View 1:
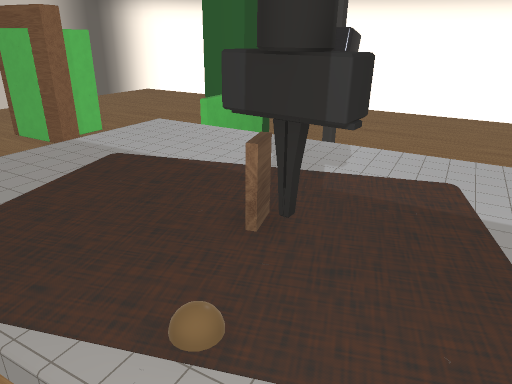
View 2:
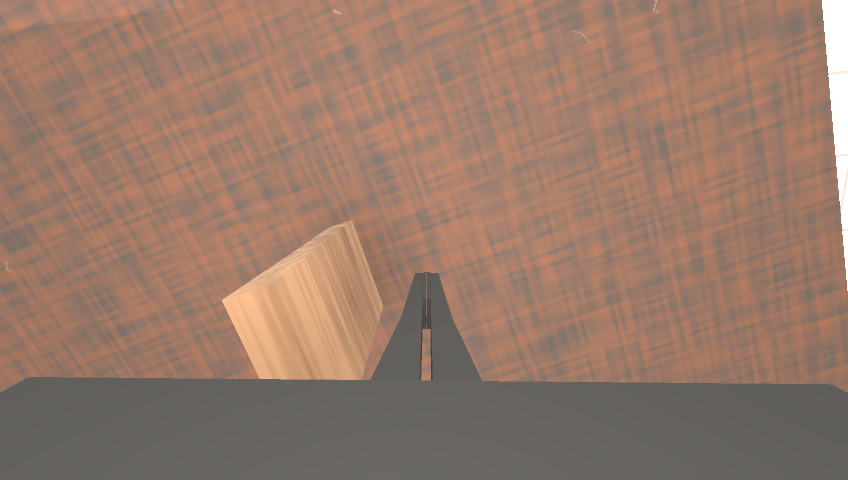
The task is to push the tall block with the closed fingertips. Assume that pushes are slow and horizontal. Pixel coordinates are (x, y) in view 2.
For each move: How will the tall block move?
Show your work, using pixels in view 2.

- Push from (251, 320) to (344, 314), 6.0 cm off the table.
Center of mass: (333, 304)
The push is 6.0 cm up, and the edge of the base is 0.7 cm past the center of mass.
Tipping takes table friction over about 0.1, and most tables have more.
Answer: It starts to tip over.
